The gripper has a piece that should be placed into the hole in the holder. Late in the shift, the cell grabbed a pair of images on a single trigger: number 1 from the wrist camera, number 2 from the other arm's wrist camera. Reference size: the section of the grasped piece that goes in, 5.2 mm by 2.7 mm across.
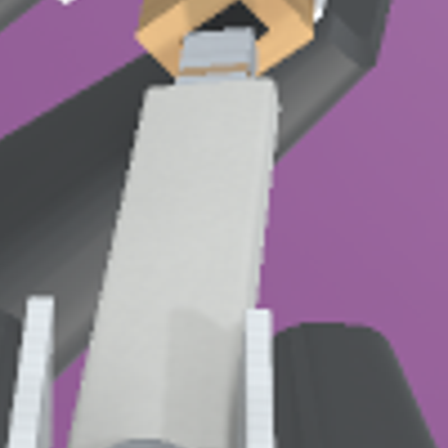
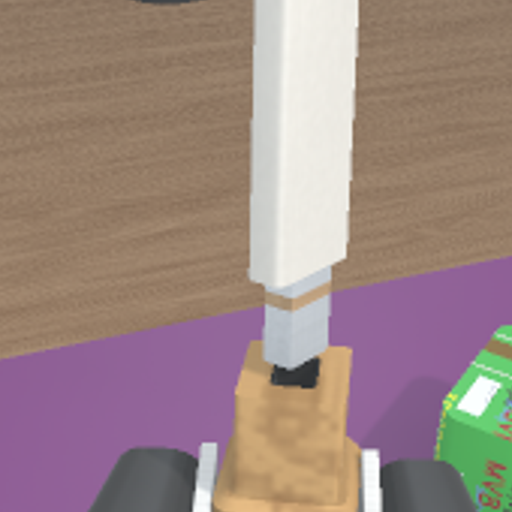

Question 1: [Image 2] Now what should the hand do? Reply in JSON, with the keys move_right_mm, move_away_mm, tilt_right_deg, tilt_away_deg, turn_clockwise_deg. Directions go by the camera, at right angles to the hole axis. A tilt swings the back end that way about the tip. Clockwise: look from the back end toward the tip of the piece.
{"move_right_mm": 0.1, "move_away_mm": 0.0, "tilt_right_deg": 1, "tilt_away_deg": 1, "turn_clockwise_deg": -31}
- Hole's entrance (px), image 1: [224, 35]
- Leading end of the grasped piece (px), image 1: [222, 45]
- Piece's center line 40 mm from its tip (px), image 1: [159, 413]
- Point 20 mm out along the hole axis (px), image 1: [204, 194]
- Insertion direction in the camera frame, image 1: [0.08, -0.52, 0.85]
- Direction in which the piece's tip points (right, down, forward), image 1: [0.11, -0.51, 0.85]
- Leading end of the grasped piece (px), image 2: [295, 355]
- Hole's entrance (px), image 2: [295, 370]
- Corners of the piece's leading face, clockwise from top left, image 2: [262, 361], [300, 340], [328, 349], [290, 370]
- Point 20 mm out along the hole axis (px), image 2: [309, 131]
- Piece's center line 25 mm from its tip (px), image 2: [306, 48]
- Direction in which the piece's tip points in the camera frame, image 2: [-0.03, 0.93, 0.36]
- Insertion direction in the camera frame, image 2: [-0.05, 0.94, 0.35]
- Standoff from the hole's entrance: 1.4 mm
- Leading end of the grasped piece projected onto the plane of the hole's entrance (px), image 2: [294, 370]
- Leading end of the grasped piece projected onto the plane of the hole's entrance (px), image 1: [223, 35]
